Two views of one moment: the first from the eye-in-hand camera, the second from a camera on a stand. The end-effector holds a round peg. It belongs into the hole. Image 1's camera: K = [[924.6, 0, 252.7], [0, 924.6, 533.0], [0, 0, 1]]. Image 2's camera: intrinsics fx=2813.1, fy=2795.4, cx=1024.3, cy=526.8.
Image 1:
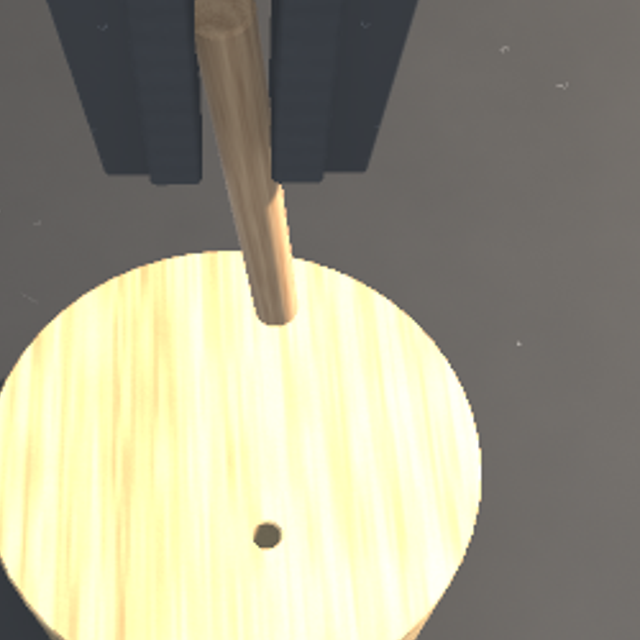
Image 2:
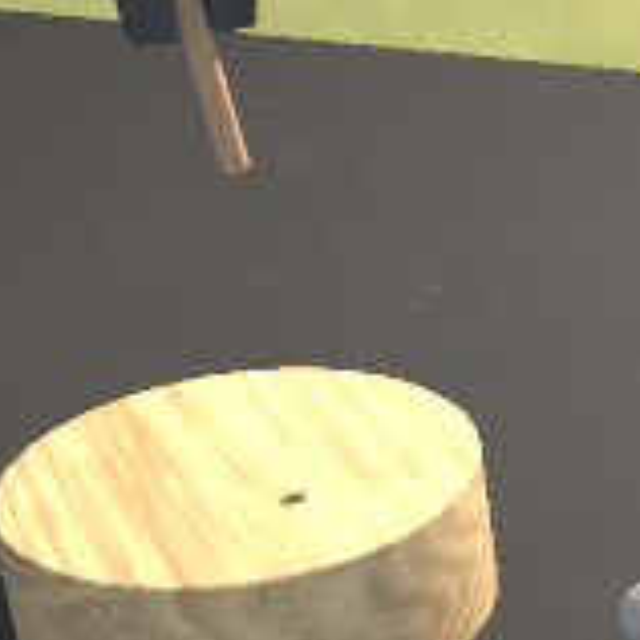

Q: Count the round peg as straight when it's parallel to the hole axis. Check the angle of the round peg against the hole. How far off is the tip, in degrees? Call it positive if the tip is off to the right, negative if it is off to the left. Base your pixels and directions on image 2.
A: +6°
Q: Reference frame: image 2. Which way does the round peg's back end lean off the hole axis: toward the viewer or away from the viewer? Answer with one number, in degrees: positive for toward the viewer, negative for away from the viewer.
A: +6
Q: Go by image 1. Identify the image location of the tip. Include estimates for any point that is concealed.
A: [276, 308]
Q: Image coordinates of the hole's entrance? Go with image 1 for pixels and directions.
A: [266, 534]
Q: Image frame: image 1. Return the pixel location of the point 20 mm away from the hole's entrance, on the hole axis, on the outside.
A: [267, 498]
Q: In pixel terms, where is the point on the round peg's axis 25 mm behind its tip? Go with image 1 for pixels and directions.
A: [255, 194]
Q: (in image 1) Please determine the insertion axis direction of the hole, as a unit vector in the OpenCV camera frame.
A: [0.00, 0.38, 0.93]
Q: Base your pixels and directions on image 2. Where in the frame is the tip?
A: [236, 168]
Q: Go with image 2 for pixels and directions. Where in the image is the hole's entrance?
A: [290, 498]
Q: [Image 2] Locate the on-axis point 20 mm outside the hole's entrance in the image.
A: [278, 423]
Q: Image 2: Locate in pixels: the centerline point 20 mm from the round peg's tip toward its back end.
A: [212, 89]
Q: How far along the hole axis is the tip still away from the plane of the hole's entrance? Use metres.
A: 0.0840 m
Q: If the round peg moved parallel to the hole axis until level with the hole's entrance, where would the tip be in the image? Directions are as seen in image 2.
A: [290, 498]
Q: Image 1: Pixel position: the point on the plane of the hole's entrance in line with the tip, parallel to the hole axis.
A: [266, 534]
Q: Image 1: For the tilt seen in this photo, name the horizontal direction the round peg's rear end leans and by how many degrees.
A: Left, 7°
